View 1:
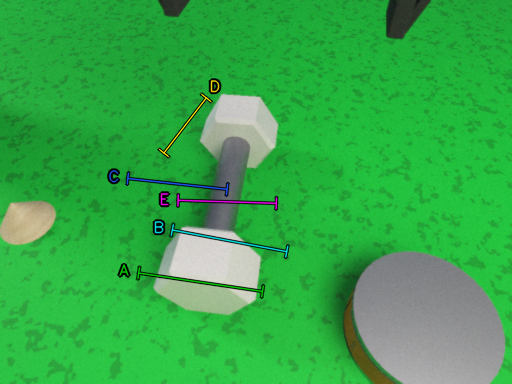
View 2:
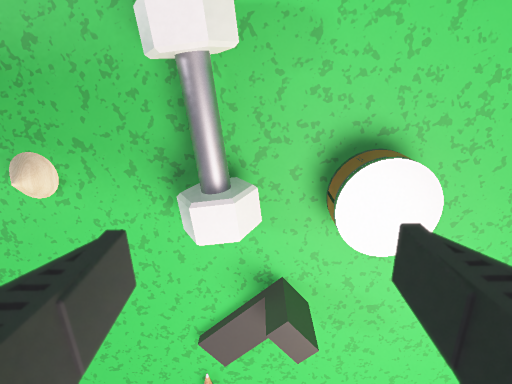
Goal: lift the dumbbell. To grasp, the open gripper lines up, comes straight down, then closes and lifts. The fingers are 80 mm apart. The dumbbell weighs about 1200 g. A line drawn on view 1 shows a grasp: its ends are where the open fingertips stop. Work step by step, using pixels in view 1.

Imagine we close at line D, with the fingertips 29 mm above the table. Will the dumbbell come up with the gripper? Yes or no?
Open fingertips: [163, 152] and [206, 97]
Way in: clear.
Between the pads: nothing. They close 6 mm to the side of it.
Answer: No
